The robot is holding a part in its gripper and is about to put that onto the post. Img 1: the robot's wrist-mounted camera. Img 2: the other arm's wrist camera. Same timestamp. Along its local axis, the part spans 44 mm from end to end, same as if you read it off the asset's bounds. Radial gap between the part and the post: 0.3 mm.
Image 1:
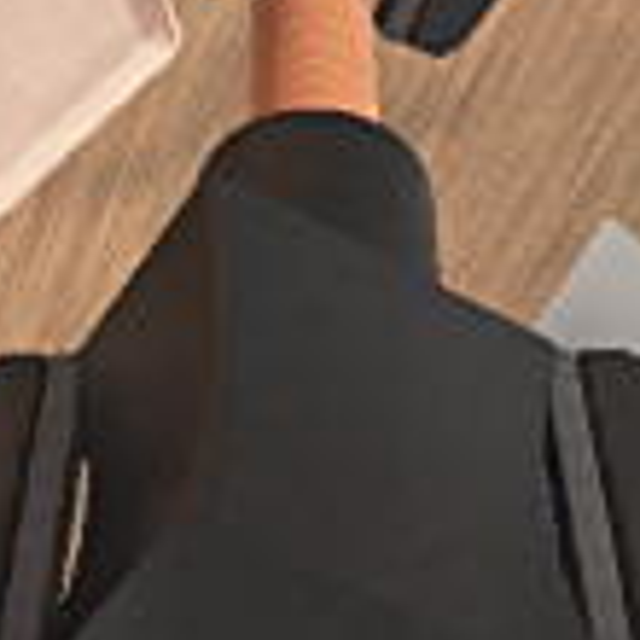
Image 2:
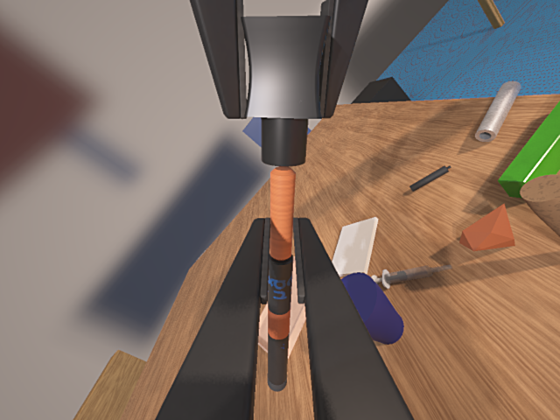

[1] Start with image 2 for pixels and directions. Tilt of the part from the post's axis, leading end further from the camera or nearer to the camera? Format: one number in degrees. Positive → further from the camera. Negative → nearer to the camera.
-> 0
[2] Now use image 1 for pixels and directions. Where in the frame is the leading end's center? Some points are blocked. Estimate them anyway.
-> [312, 206]
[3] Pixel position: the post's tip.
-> [312, 184]
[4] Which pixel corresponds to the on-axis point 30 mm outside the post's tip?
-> [314, 478]
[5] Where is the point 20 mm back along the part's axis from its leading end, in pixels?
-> [313, 395]
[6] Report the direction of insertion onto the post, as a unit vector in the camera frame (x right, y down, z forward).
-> [0.01, -0.64, 0.77]
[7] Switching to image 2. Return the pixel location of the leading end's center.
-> [283, 161]
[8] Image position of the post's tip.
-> [283, 168]
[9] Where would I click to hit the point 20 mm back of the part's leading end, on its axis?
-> [285, 106]
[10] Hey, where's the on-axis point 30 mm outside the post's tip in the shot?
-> [285, 84]
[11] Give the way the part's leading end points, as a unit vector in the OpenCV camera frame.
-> [-0.02, 0.91, 0.42]
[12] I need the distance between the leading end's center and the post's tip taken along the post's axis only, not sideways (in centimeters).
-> 0.3
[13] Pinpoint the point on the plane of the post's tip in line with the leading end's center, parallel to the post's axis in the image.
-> [283, 168]
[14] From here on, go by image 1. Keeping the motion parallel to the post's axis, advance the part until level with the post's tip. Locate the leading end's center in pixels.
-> [312, 184]
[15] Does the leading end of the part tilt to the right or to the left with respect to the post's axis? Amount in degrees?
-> 0 deg
